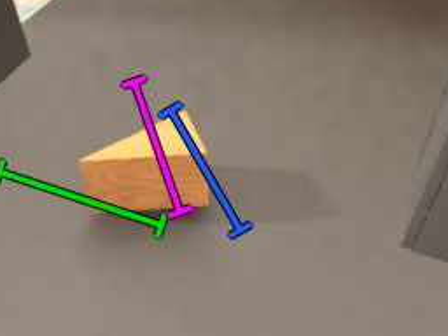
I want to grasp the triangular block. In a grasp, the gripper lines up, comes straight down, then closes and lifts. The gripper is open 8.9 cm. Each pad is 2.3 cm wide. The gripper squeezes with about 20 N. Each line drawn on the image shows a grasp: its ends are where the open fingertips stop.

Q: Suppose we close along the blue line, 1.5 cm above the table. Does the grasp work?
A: Yes.
